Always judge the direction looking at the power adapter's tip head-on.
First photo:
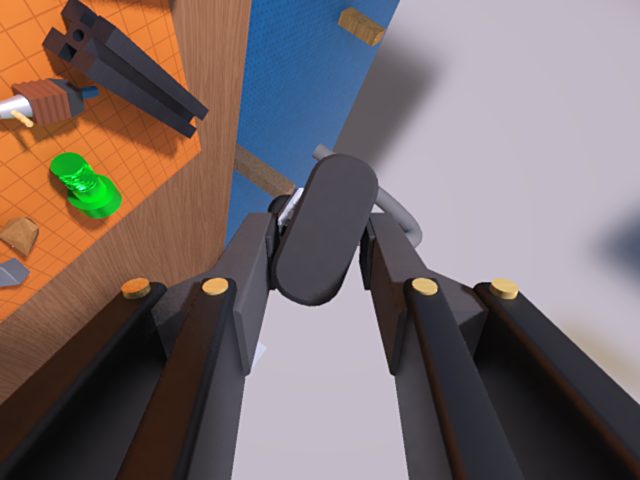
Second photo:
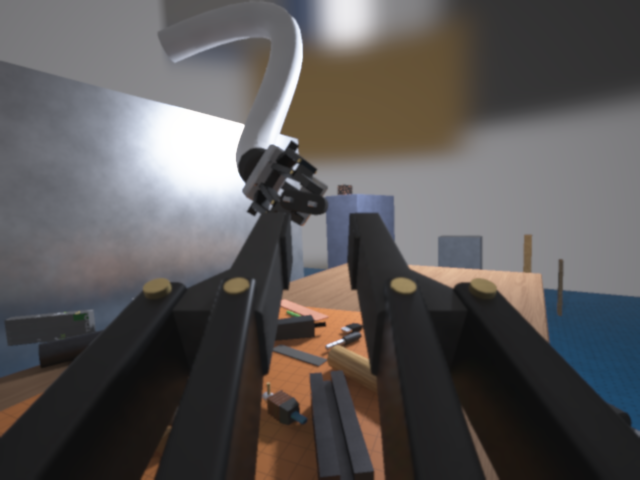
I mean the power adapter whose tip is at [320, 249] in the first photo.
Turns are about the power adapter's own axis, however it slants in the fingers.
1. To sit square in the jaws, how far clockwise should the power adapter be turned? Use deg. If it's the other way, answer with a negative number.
22.3
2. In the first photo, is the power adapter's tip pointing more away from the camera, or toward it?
away
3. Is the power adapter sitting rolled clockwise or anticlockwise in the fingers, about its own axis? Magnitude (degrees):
anticlockwise, 22.3°
